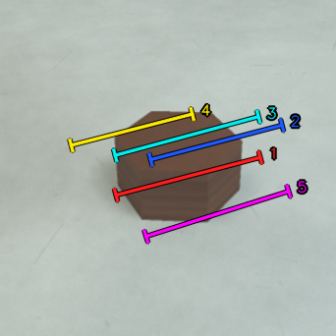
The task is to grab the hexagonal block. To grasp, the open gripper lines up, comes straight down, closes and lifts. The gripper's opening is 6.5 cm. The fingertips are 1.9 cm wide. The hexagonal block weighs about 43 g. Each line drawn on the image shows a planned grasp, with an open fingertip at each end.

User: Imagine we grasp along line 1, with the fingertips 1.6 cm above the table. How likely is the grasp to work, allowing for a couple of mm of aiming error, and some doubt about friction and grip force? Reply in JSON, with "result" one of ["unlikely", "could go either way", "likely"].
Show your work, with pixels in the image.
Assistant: Open fingertips: [116, 195] and [260, 157]
Way in: clear.
The fingers overlap it by 0.9 cm from their tips.
Width at the pads: 4.6 cm
Once gripped, the pads press on it head-on.
Weight: about 43 g
Center of mass: [177, 164], 1.4 cm horizontally from the middle of where it's gripped
The pads can hold that.
Answer: {"result": "likely"}
